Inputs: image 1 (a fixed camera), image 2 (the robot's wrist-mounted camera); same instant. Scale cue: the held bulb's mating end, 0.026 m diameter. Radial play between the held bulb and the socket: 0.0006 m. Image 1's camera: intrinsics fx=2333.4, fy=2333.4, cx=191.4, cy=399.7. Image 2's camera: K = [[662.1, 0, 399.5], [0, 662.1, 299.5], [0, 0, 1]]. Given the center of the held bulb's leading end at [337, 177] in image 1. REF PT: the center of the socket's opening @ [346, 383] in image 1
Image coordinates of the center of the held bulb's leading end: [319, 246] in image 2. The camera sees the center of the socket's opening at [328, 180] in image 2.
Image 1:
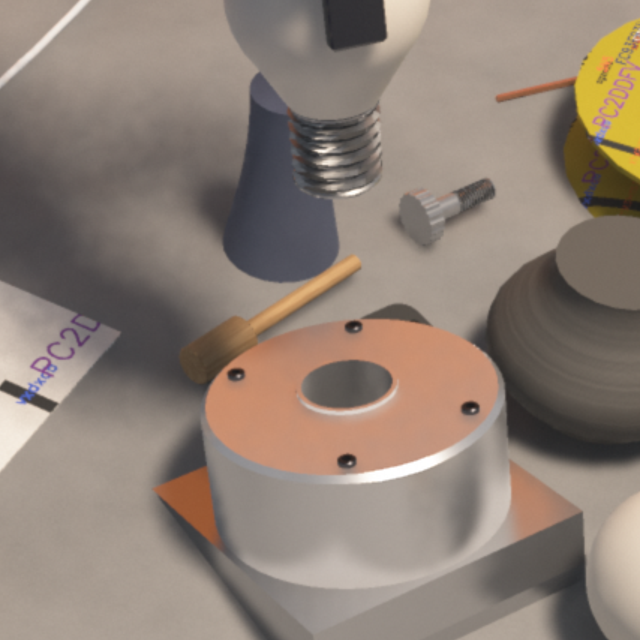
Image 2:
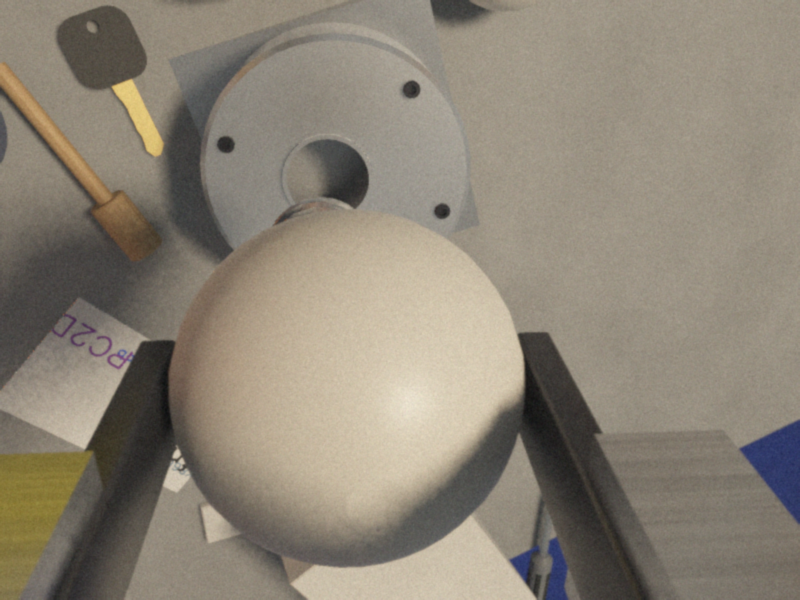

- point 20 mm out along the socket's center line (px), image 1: [340, 325]
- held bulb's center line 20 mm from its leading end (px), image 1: [334, 115]
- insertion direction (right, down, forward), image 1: [0.12, 0.85, 0.52]
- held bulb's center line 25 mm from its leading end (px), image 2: [330, 291]
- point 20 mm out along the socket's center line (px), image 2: [328, 199]
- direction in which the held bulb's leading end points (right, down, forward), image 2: [-0.19, -0.44, 0.88]
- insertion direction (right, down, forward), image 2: [-0.10, -0.46, 0.88]
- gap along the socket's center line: 66.2 mm
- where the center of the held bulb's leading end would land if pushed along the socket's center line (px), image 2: [321, 168]
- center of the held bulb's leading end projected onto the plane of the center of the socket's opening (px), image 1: [357, 377]
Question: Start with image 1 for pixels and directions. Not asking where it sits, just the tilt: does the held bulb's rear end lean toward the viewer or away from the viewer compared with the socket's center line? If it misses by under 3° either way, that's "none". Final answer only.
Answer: toward
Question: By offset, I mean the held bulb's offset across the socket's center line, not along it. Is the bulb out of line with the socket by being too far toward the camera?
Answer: No
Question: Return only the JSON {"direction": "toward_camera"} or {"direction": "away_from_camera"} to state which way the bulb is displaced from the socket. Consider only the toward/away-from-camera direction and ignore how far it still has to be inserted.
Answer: {"direction": "away_from_camera"}
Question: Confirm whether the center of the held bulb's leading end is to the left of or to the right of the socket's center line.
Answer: right
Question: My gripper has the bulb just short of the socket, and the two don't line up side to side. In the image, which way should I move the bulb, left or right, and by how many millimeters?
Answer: Left, 3.4 mm
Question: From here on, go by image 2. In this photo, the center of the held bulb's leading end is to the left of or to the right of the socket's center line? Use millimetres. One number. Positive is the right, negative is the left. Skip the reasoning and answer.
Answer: -2.3
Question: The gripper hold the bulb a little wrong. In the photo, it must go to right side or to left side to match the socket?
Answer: Right side
